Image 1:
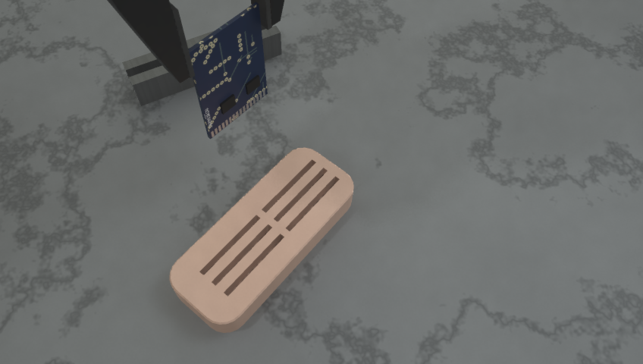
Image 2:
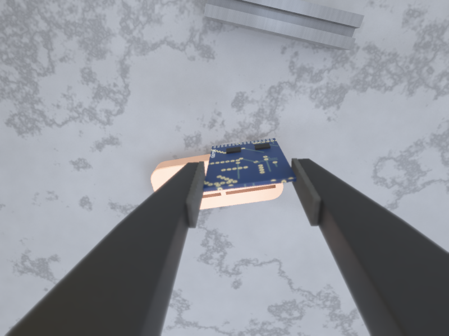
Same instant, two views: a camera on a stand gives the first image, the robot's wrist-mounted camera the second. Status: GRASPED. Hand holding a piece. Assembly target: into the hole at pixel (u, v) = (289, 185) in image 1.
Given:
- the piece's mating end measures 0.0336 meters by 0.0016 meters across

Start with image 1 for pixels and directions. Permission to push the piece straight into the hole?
Not yet. Turn the piece 2° counterclockwise, as seen from its tail end. Shift the piece 18.7 mm right and 22.2 mm toward the camera. Then push it straight in.

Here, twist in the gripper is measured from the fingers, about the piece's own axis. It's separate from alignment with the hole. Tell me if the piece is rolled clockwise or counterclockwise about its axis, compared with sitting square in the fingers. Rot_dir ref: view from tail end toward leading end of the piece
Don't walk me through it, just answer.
Counterclockwise
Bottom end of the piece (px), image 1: [238, 115]
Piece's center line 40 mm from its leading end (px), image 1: [226, 46]
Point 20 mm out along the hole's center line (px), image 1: [288, 161]
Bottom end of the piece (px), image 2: [243, 143]
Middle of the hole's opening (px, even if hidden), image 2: [247, 171]
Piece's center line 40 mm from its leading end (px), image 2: [247, 173]
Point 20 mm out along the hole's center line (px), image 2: [248, 185]
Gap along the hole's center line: 26.2 mm
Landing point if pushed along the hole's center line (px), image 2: [242, 130]
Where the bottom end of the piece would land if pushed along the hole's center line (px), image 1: [244, 149]
